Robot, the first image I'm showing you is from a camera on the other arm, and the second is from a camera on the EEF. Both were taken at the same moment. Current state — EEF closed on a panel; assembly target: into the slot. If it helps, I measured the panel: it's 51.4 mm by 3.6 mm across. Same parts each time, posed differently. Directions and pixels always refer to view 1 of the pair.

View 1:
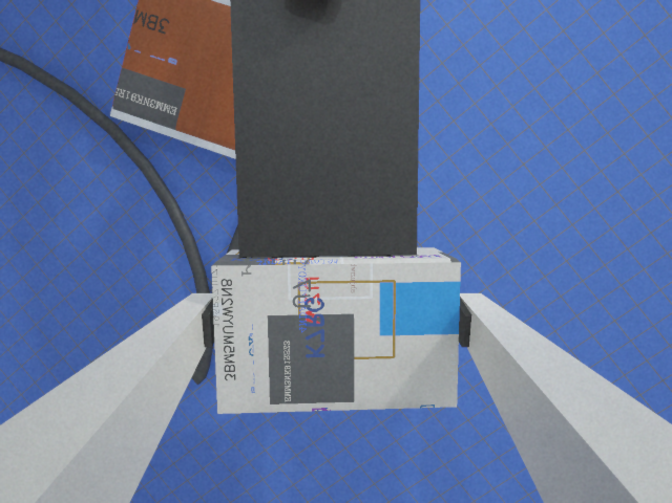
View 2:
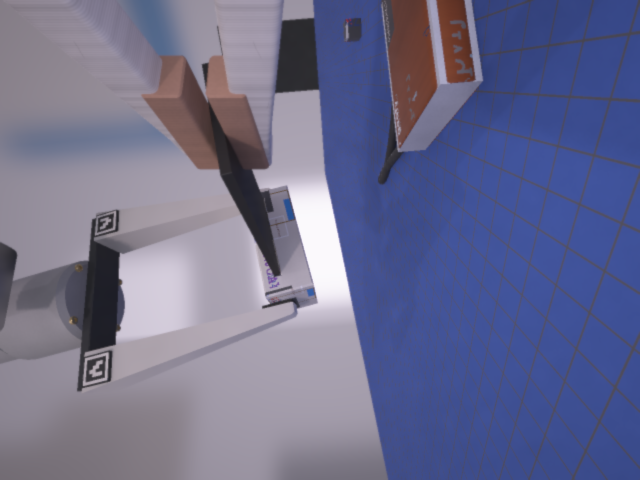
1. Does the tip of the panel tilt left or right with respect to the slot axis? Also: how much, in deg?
0°

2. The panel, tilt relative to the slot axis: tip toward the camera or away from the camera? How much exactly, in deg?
0°

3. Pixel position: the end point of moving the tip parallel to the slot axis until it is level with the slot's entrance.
x=328, y=256

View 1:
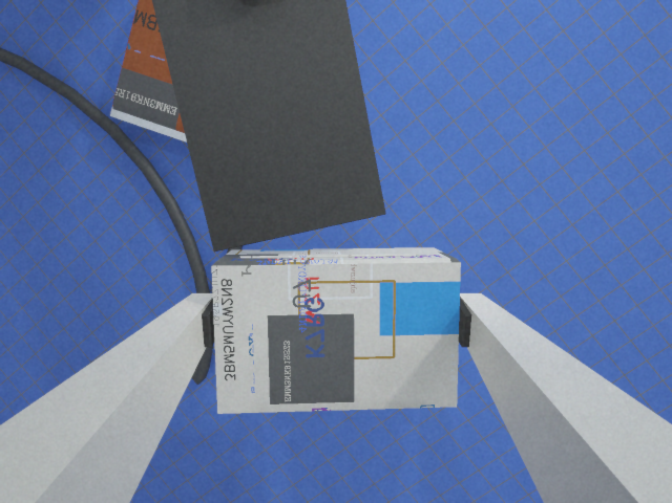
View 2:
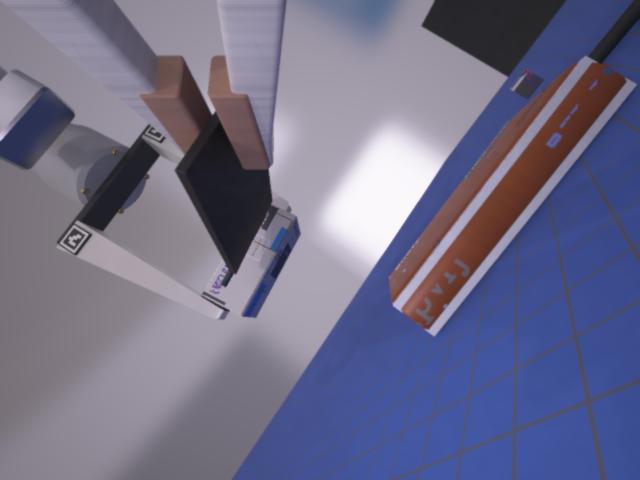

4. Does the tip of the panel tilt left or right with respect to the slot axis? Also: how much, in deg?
11° right

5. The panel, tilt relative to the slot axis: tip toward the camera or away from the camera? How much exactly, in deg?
1° away

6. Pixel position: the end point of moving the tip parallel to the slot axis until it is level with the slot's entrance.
x=302, y=255

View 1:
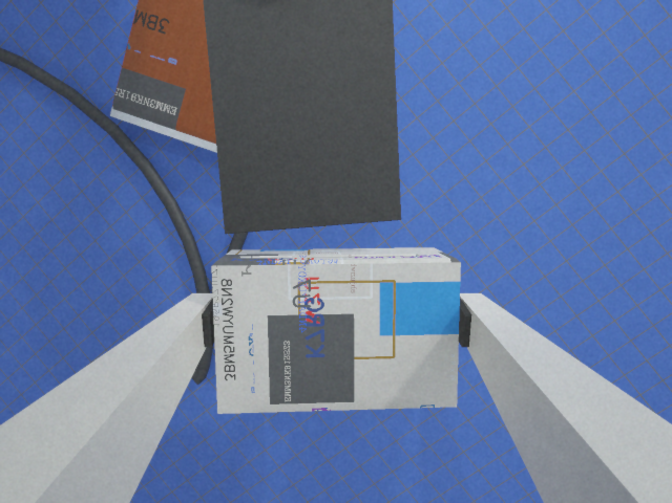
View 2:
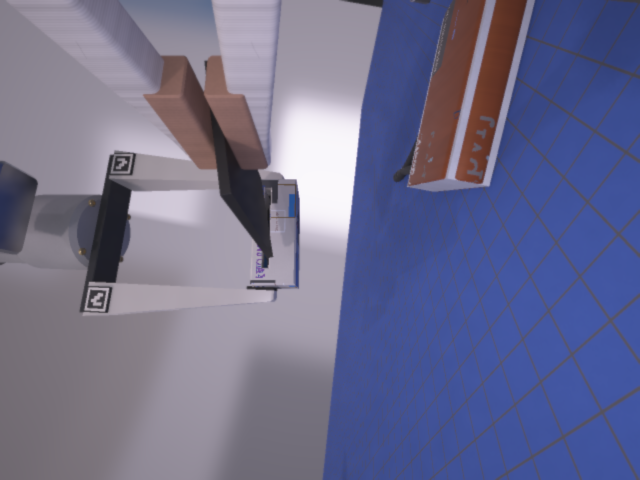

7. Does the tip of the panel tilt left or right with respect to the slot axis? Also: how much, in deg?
3° right

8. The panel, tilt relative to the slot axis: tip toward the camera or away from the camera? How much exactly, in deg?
1° away

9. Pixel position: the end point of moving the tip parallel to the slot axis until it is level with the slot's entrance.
x=316, y=256

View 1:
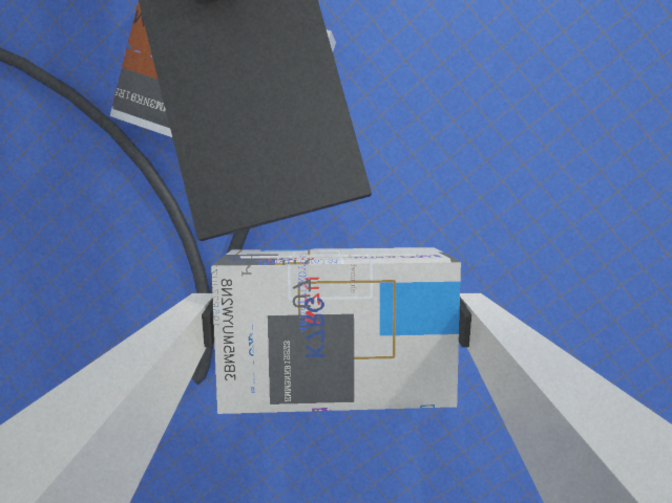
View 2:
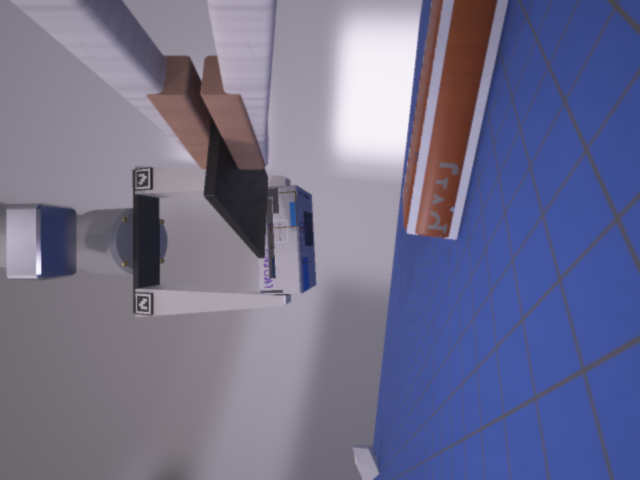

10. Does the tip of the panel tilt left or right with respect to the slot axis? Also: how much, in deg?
14° right

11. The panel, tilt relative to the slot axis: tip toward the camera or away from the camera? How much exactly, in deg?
13° toward

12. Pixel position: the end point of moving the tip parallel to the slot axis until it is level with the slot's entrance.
x=286, y=256
